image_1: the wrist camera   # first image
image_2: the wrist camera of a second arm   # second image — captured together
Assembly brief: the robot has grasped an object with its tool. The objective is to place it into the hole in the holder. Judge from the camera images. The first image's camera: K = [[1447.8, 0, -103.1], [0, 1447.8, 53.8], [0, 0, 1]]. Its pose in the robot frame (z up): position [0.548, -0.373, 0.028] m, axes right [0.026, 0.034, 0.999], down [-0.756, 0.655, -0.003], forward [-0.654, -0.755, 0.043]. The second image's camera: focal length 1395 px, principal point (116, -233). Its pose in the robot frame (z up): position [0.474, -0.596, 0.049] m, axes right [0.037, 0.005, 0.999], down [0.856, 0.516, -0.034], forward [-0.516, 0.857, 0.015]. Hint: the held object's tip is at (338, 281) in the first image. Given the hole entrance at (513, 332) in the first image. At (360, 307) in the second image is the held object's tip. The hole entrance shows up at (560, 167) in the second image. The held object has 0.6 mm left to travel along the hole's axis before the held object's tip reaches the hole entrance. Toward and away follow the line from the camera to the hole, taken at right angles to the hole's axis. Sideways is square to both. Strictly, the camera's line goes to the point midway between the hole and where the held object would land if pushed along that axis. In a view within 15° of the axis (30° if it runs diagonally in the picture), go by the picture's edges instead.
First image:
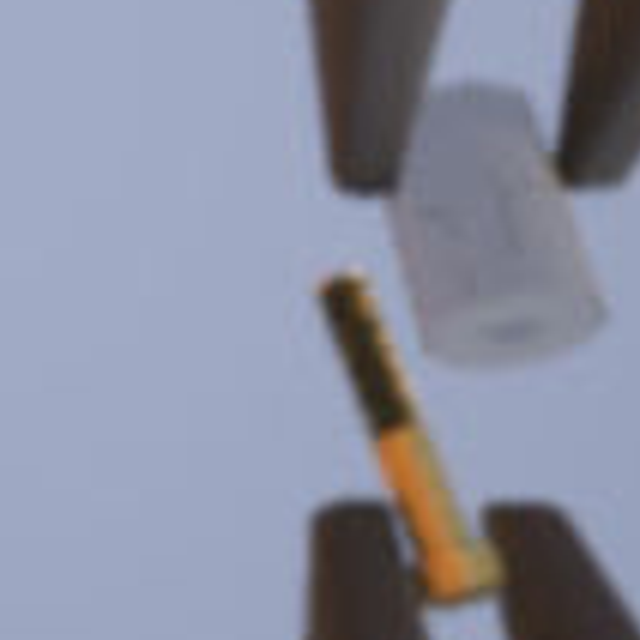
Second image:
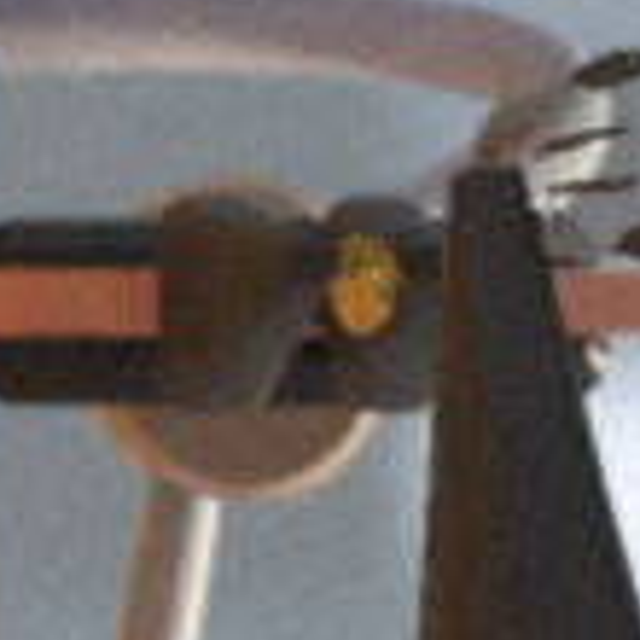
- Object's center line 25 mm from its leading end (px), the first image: (451, 569)
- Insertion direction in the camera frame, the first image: [-0.03, -0.80, 0.60]
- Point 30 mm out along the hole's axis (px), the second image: (483, 181)
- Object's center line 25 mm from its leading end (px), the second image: (362, 273)
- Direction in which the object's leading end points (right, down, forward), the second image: [-0.17, -0.22, -0.96]
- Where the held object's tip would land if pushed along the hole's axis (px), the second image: (361, 307)
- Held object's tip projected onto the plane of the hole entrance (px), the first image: (337, 275)
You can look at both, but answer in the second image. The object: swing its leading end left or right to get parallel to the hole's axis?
Right
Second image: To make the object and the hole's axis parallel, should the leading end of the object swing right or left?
Right
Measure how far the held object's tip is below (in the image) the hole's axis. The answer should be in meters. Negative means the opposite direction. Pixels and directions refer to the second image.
0.013
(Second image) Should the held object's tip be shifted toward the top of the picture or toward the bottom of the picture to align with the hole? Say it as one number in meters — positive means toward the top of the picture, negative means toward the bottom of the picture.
0.013
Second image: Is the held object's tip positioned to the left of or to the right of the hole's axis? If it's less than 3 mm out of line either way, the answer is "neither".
Left
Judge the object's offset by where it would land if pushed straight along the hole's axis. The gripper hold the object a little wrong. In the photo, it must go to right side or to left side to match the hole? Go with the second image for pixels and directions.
Right side
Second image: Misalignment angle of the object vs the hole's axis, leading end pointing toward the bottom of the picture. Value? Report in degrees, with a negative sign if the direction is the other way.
6
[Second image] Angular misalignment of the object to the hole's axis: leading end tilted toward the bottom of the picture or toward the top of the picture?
Down
